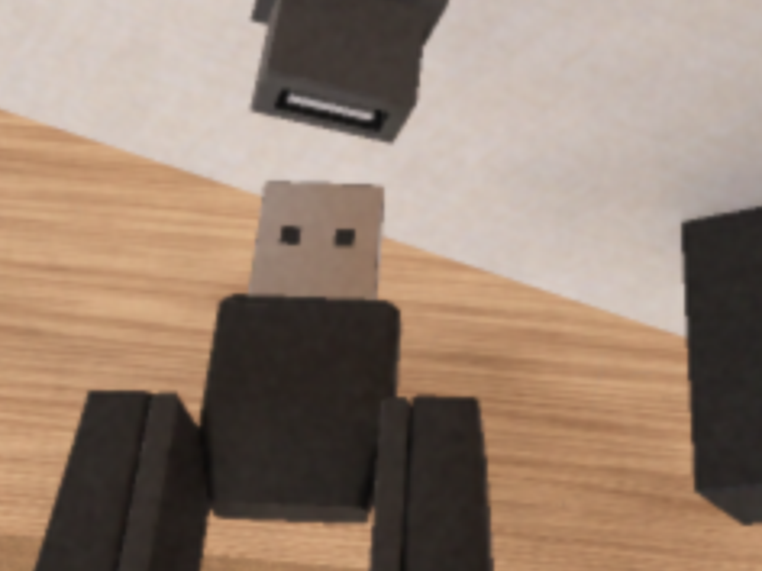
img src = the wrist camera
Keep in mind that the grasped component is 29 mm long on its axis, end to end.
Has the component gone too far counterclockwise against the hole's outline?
Yes
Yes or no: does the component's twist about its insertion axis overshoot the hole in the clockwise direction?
No
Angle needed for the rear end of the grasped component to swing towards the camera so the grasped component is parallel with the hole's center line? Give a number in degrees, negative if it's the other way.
0
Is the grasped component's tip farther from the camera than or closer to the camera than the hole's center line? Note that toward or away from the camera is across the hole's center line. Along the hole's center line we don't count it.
closer
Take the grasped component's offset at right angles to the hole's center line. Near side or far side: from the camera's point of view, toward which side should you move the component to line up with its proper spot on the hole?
Far side
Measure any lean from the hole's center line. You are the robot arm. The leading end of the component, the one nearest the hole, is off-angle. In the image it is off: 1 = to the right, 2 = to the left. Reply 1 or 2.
2
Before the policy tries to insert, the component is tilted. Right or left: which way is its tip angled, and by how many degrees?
Left, 2 degrees
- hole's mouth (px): (331, 110)
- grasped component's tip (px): (325, 191)
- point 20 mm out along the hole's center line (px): (302, 288)
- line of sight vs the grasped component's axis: 64°
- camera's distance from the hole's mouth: 14.3 cm
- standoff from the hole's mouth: 11.7 mm
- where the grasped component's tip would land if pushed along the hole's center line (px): (341, 90)
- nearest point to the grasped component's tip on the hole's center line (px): (315, 210)
